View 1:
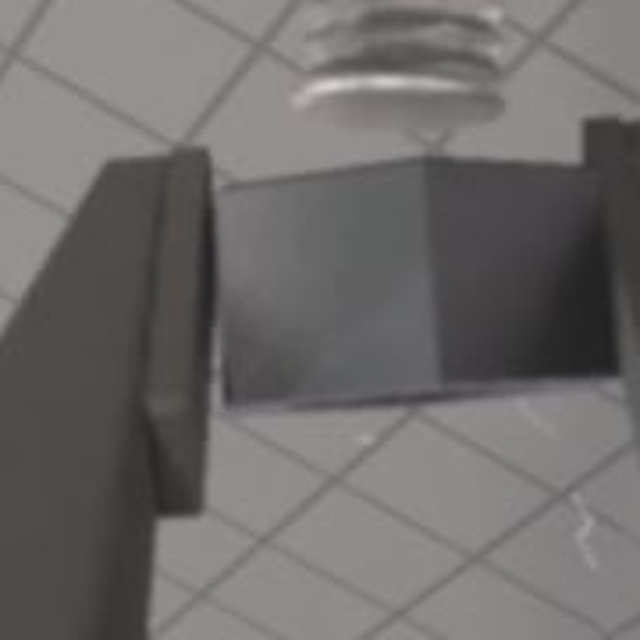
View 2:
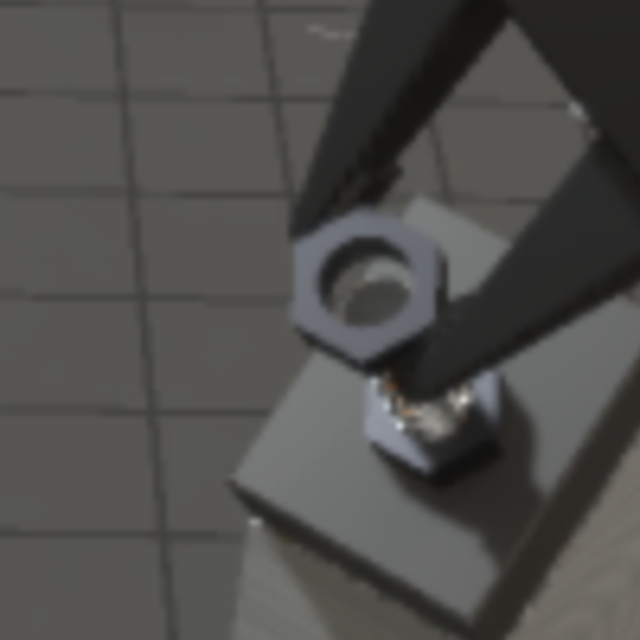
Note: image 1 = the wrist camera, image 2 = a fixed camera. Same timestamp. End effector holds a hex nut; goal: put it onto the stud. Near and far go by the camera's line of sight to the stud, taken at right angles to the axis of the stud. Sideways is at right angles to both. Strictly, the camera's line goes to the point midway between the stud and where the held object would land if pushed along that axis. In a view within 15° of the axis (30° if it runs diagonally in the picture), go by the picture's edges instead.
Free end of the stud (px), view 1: [400, 113]
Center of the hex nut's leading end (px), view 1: [398, 192]
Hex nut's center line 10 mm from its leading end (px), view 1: [413, 394]
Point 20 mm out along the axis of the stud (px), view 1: [392, 521]
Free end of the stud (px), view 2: [381, 315]
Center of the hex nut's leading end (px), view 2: [376, 303]
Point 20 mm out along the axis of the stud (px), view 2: [350, 262]
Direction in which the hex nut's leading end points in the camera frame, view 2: [0.28, 0.28, 0.92]
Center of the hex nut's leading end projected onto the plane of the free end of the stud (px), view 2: [382, 314]
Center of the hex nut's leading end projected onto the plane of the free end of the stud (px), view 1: [400, 112]
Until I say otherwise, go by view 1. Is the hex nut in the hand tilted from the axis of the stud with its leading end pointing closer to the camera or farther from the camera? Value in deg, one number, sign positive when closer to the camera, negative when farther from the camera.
-0.3
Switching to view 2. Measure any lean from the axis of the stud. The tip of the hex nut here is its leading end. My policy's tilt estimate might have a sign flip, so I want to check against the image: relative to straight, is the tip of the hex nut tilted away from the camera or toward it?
The tip is tilted away from the camera.
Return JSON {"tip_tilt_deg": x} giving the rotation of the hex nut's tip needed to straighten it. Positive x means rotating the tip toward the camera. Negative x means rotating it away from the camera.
{"tip_tilt_deg": 5.3}
